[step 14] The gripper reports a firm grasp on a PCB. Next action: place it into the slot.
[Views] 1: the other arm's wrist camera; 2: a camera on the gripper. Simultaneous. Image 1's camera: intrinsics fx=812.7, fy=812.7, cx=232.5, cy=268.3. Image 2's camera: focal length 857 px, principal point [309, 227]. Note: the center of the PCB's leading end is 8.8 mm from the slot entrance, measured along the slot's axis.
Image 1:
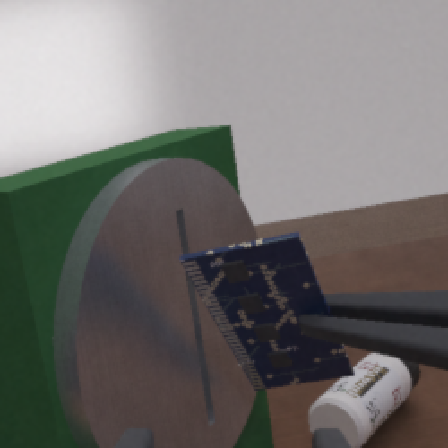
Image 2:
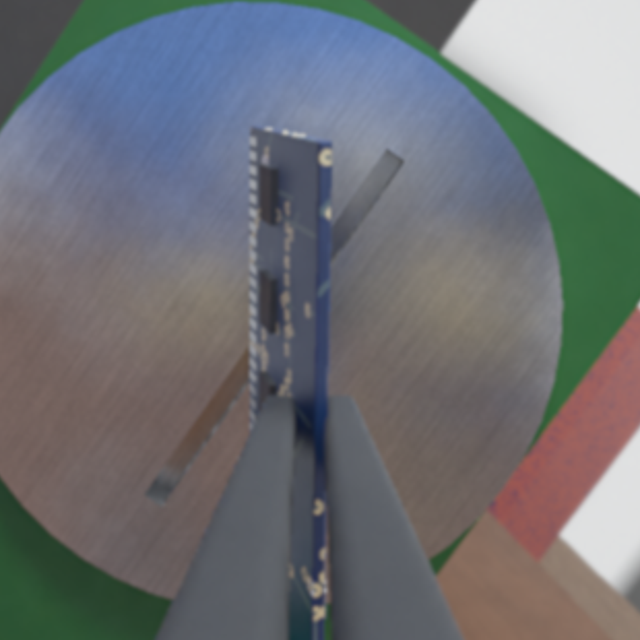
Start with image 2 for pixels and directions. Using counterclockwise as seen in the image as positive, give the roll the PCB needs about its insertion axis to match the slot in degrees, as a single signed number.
-35
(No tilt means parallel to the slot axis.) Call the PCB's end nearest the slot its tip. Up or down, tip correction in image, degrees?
Down 5°
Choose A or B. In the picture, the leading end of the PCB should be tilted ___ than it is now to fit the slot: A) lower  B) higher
A
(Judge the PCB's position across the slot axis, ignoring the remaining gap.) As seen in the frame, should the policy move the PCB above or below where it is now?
Above
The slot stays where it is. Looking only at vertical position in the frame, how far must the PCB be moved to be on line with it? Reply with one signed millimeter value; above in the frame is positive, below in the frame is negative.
+0.9 mm
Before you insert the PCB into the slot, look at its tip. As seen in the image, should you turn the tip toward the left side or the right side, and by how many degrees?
The right side, 19 degrees
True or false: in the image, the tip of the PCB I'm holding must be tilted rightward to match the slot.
True
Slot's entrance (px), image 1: [196, 321]
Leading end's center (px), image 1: [220, 329]
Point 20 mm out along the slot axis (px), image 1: [255, 324]
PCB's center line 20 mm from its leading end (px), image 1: [287, 318]
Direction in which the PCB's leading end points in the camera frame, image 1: [-0.95, 0.18, 0.26]
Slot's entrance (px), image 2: [271, 331]
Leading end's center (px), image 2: [254, 349]
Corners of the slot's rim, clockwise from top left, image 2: [386, 148], [405, 161], [161, 507], [143, 494]
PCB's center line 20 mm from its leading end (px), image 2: [291, 397]
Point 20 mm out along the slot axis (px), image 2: [260, 363]
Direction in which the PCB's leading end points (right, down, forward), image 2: [-0.29, -0.16, 0.94]
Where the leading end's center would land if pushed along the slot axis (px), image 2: [259, 337]
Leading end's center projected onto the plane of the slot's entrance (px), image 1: [195, 328]
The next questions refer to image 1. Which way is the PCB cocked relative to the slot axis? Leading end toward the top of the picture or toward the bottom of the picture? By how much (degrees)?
13° down
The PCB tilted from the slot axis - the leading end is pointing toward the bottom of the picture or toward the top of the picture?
Down
